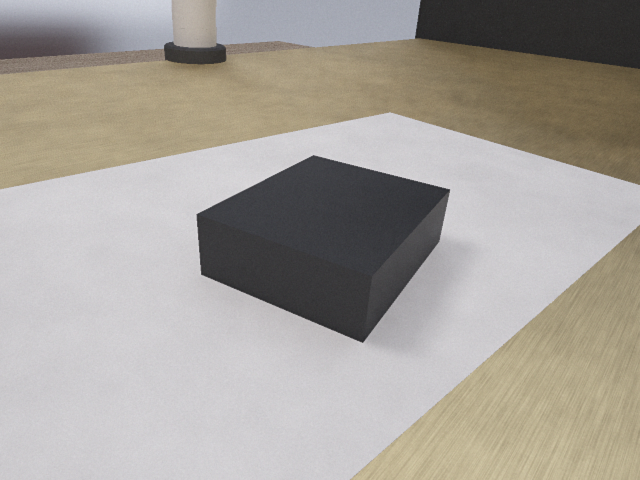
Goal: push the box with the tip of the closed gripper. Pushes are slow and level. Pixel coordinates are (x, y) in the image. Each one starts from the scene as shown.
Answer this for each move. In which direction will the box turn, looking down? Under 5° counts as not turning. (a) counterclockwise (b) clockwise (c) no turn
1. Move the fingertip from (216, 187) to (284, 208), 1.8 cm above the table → c
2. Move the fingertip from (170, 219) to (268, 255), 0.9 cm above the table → a
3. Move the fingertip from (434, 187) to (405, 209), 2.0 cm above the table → b
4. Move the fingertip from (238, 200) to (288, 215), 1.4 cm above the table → c
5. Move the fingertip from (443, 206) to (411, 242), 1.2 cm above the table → b
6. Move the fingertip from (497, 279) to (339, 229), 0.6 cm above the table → a
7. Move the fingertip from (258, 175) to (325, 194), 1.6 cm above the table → b
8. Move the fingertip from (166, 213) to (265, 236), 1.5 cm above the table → a
